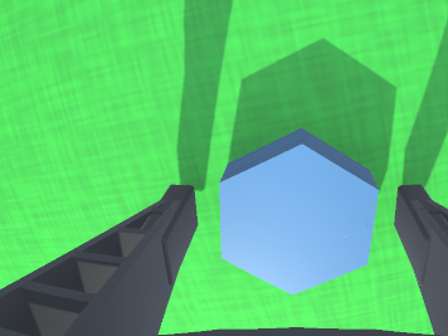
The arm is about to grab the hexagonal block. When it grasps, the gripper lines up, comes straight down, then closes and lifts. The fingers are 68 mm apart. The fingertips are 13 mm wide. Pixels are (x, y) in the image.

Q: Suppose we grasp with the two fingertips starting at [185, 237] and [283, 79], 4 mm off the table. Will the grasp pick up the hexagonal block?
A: No
